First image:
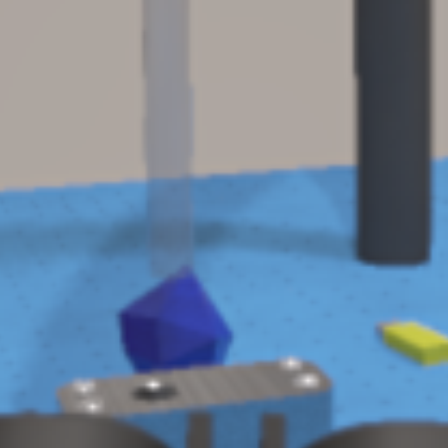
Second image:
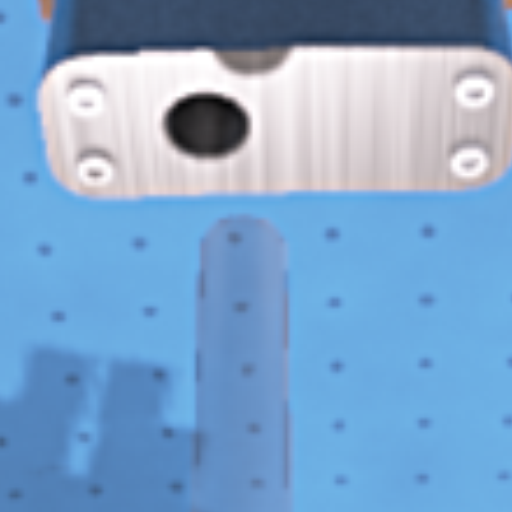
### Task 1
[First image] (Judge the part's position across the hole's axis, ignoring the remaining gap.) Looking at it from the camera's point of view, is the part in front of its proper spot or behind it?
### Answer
behind
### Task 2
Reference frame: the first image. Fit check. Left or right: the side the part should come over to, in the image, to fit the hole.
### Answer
Left
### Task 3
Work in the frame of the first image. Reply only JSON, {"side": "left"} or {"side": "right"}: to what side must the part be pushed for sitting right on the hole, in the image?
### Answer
{"side": "left"}
